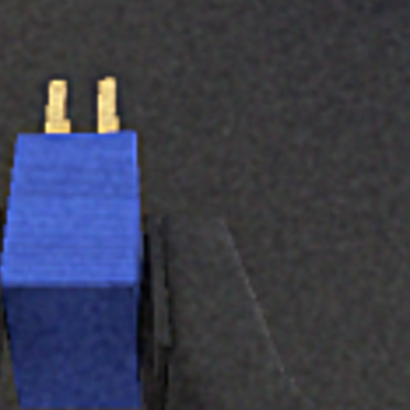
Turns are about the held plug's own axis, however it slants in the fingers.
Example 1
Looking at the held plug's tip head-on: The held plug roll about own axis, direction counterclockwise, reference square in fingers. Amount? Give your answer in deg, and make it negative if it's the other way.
-6

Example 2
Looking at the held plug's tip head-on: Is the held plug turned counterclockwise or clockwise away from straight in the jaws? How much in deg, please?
clockwise, 6°

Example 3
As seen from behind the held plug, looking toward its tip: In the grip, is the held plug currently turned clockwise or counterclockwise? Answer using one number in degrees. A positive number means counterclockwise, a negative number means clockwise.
6
